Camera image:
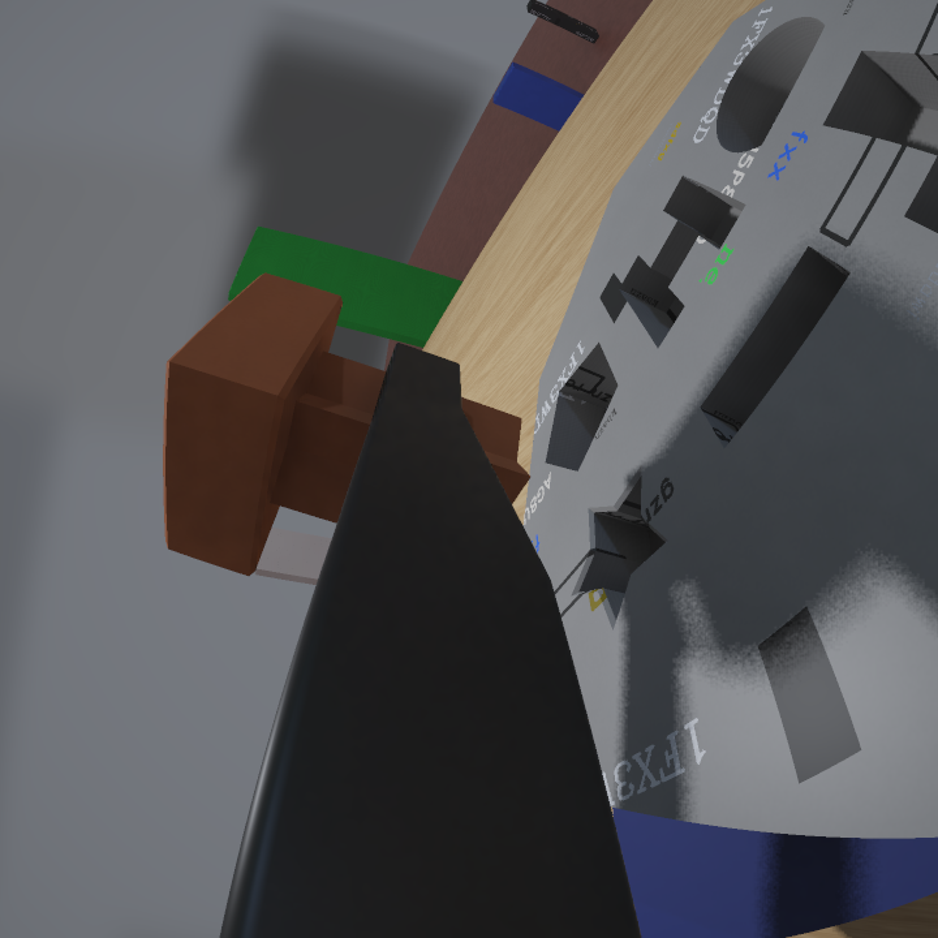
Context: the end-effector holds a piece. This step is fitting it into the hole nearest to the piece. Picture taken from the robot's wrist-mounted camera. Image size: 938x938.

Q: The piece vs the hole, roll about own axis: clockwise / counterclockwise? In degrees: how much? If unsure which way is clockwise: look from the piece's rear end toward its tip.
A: Counterclockwise, 2°
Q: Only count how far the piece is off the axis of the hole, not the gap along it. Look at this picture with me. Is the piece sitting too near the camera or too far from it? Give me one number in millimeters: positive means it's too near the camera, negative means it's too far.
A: -2 mm
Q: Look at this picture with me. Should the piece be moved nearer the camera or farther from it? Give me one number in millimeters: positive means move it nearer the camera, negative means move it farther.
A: +2 mm
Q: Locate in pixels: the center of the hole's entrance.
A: (614, 547)
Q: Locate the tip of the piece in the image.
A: (498, 494)
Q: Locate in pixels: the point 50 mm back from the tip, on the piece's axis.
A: (267, 421)
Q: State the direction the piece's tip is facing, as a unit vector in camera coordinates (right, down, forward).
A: [0.93, 0.29, 0.23]
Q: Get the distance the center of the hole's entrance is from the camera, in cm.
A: 12.0 cm
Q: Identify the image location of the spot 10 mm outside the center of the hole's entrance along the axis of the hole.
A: (576, 536)
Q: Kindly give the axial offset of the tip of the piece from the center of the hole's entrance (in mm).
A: 30 mm
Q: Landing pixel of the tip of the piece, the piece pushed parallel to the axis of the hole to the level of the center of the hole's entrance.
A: (614, 529)
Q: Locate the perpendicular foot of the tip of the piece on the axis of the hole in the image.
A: (495, 512)
